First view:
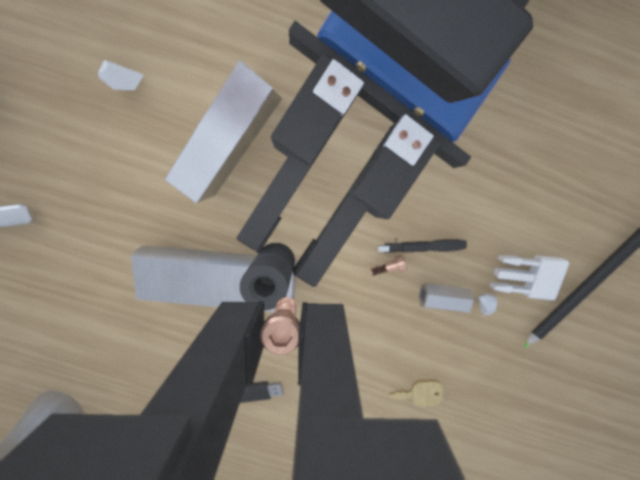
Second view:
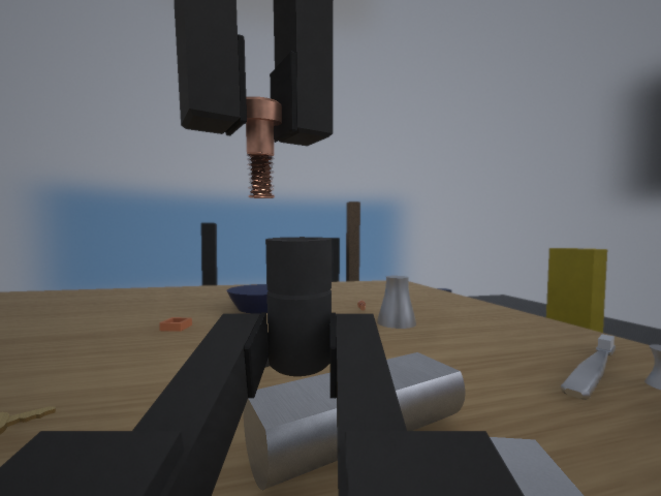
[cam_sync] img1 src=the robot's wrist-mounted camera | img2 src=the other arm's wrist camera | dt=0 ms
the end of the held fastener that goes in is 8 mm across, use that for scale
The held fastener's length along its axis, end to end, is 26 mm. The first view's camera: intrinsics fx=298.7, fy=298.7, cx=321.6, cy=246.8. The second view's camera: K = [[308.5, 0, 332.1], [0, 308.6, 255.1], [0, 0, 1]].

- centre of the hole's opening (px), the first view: (263, 288)
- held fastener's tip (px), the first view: (286, 306)
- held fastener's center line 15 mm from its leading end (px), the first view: (283, 322)
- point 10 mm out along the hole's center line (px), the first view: (259, 298)
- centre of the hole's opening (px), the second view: (298, 238)
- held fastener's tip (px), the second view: (261, 197)
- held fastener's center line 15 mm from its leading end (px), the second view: (260, 144)
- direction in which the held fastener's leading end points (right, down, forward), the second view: [-0.03, 0.97, 0.23]
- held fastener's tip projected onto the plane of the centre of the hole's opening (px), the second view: (262, 239)
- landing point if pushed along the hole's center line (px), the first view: (289, 293)

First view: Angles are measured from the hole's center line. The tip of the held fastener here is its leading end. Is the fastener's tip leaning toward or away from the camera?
It's leaning away from the camera.

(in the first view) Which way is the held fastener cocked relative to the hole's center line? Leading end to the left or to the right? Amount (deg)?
0°

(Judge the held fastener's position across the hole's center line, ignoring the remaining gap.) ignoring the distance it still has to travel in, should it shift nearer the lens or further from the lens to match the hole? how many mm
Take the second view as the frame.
further from the lens, 2.4 mm
